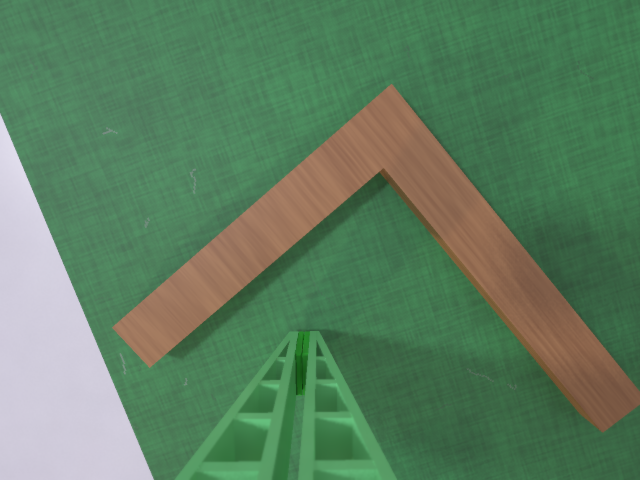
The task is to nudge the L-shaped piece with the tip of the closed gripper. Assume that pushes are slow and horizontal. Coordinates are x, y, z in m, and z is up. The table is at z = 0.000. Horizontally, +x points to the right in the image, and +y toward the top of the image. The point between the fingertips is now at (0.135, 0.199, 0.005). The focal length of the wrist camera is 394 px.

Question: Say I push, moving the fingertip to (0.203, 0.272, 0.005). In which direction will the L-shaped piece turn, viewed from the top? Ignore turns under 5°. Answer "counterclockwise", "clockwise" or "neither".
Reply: neither
